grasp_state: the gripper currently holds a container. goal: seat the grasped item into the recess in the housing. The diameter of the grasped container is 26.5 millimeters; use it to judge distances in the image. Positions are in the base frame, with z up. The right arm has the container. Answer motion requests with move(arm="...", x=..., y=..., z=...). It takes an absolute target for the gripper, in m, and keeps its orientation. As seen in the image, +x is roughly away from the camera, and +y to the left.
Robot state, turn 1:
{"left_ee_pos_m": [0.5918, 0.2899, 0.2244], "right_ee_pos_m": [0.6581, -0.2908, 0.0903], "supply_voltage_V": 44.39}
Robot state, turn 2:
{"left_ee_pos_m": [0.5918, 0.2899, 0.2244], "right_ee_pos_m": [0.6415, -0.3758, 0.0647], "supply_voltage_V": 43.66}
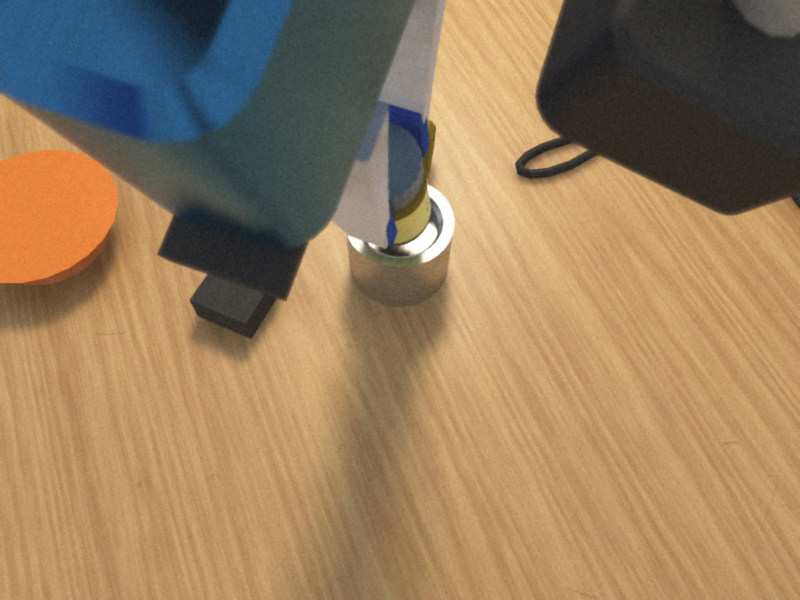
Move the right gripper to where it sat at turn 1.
move(arm="right", x=0.6581, y=-0.2908, z=0.0903)
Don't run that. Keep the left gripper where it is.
move(arm="left", x=0.5918, y=0.2899, z=0.2244)
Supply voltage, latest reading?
43.66 V
